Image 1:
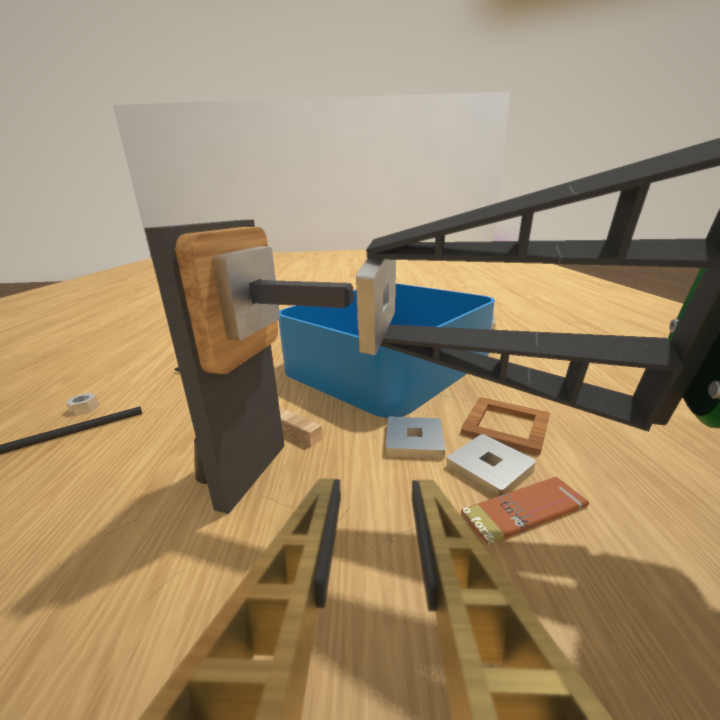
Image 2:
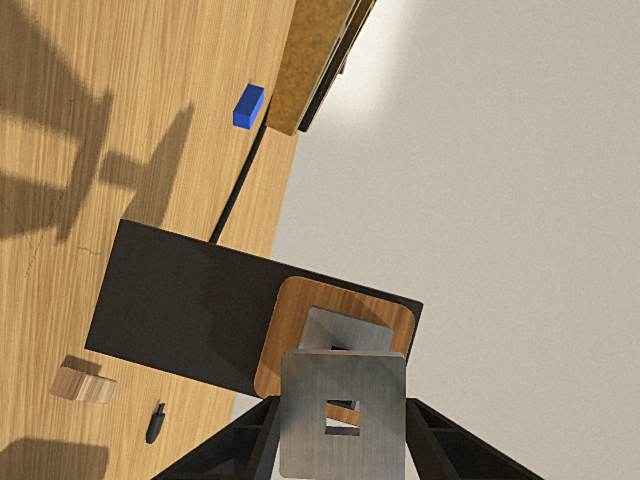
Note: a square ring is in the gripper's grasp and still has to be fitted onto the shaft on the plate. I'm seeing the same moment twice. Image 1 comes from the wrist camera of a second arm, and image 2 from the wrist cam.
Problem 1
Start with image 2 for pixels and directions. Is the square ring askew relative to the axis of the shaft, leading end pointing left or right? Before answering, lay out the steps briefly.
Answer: Leading end at (343, 410)
10 mm back along its center line: (341, 422)
If it were straight, that would be at (344, 423)
The difference has a component of 3.0 px left
At about 3.94 px/mm, that's 3.0 / 3.94 = 0.8 mm
Its tail end leans asin(0.8 / 10) = 5° that way, so its leading end points right
Answer: Right

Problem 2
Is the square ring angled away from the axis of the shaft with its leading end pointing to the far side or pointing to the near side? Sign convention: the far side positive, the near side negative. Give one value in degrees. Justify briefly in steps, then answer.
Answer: Leading end at (343, 410)
10 mm back along its center line: (341, 422)
If it were straight, that would be at (344, 423)
The difference has a component of 0.8 px to the near side
At about 3.96 px/mm, that's 0.8 / 3.96 = 0.2 mm
Its tail end leans asin(0.2 / 10) = 1° that way, so its leading end points to the far side
Answer: 1

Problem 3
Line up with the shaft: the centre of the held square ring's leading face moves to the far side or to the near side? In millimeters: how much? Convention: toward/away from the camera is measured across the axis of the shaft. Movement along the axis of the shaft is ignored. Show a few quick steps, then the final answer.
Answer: Image 2: leading end at (343, 410), shaft at (344, 394)
Image 1: leading end at (370, 295), shaft at (351, 295)
Let g be the gap along the axis, d the offset away from image 2's camera, and s the offset to the right in image 2
s ≈ -0.8 mm
In image 2 it looks 3.9 mm out along the axis: 0.29 g + 0.96 d + 0.01 s = 3.9
In image 1 it looks 7.2 mm out along the axis: 0.95 g + 0.26 d - 0.19 s = 7.2
Solving: g = 6.9 mm, d = 2.0 mm
Answer: Near side, 2.0 mm

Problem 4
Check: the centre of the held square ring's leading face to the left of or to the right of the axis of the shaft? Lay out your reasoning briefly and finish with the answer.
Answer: Leading end at (343, 410), shaft at (344, 394)
Gap along the axis ≈ 6.9 mm
Pushed straight on, it lands at (342, 402)
Its miss has a component of 2.9 px left
Scale that way ≈ 3.48 px/mm
Offset = 2.9 / 3.48 = 0.8 mm
Answer: Left

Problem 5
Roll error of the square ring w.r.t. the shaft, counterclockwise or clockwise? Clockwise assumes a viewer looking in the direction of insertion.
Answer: Counterclockwise

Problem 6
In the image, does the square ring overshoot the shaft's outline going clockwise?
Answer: No.

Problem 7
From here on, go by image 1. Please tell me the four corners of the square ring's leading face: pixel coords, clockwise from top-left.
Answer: (381, 237), (381, 310), (359, 354), (355, 274)

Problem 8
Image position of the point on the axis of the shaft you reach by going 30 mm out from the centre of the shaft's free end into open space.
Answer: (430, 298)

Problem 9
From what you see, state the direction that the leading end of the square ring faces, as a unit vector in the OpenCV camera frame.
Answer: [-0.95, -0.16, 0.25]

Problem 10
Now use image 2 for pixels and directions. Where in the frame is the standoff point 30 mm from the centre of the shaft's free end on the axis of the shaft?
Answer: (349, 435)

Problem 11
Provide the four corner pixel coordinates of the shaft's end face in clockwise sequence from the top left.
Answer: (338, 383), (355, 388), (350, 406), (333, 401)

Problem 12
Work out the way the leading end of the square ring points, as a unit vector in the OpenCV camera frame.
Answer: [0.09, 0.02, 1.00]

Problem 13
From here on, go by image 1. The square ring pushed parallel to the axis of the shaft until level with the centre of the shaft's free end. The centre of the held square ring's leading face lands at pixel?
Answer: (353, 294)
